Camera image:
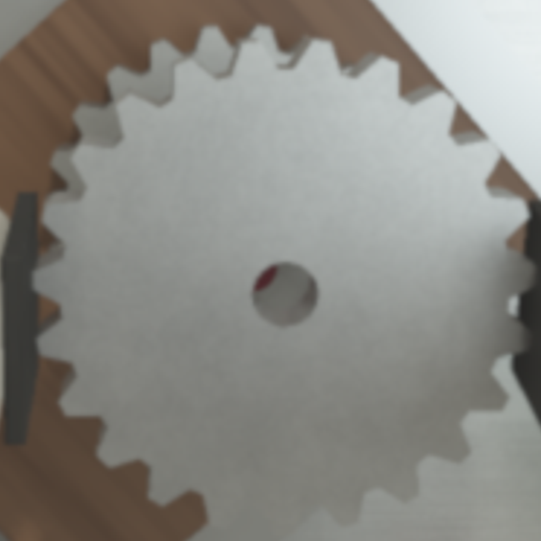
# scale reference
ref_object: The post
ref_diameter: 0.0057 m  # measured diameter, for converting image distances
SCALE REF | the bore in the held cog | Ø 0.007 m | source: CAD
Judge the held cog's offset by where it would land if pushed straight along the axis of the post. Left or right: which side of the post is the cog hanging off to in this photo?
right
